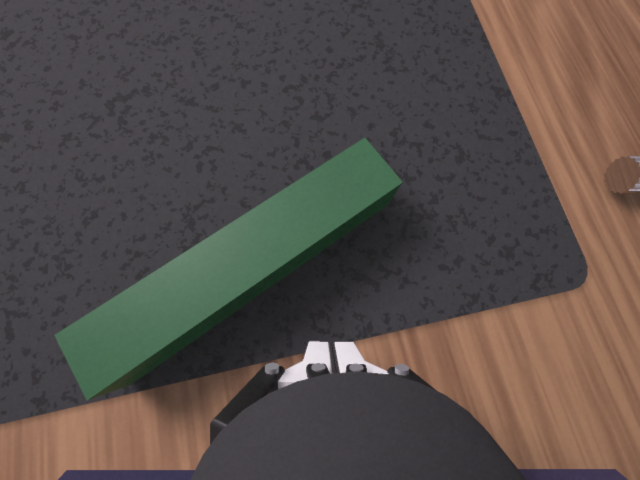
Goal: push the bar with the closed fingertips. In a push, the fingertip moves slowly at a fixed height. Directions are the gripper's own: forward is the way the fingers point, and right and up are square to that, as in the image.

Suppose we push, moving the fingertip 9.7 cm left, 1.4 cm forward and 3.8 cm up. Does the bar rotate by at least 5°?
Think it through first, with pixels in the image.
The push goes from (330, 367) to (111, 268).
In the image, it goes mostly left.
The center of mass is at (250, 258).
The push's line passes below the center of mass.
Pushing left, below the center of mass, turns it clockwise.
Answer: Yes.
